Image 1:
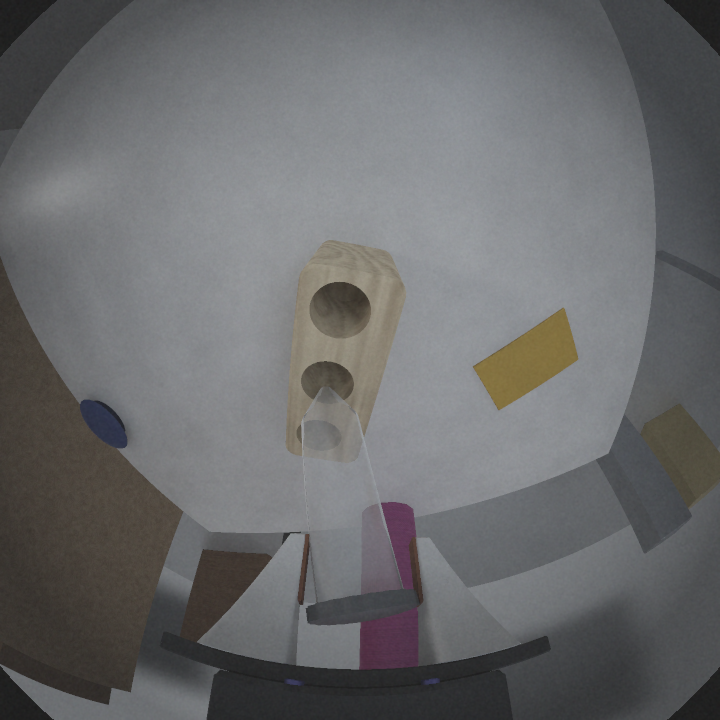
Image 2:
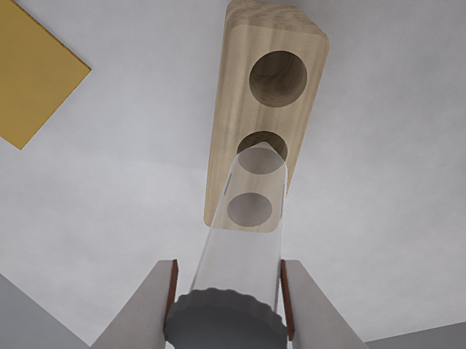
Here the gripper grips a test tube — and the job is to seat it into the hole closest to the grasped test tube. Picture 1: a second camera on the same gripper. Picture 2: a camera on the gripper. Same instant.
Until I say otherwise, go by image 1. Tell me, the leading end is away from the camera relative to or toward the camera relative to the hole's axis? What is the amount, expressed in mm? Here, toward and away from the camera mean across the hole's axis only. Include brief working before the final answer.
Image 1: leading end at (325,391), hole at (327,383)
Image 2: leading end at (263,147), hole at (262,153)
Let g be the gap along the axis, d the offset away from image 1's camera, and s the offset to the right in image 1
s ≈ -0.1 mm
In image 1 it looks 4.3 mm out along the axis: 0.61 g + 0.79 d = 4.3
In image 2 it looks -3.4 mm out along the axis: 0.53 g - 0.81 d - 0.27 s = -3.4
Solving: g = 0.8 mm, d = 4.8 mm
Answer: away, 4.8 mm

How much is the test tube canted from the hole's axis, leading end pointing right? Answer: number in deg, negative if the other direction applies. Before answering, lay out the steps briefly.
Leading end at (325,391)
50 mm back along its center line: (336,464)
If it were straight, that would be at (314,464)
The difference has a component of 21.8 px right
At about 2.35 px/mm, that's 21.8 / 2.35 = 9.3 mm
Its rear end leans asin(9.3 / 50) = 11° that way, so its leading end points left
Answer: -11

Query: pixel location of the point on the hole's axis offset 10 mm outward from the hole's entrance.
(325,395)

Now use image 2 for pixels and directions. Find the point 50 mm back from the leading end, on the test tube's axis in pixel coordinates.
(252,202)

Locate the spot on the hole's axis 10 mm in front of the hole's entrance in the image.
(263,163)

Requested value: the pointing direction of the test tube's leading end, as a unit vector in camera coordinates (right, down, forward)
[0.18, -0.55, 0.82]

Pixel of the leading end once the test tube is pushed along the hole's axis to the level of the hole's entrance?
(263,146)

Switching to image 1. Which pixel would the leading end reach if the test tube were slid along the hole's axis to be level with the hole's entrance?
(325,390)

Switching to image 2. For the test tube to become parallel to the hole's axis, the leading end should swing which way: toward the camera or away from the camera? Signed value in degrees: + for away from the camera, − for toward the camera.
-3

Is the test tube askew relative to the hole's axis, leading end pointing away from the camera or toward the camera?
away
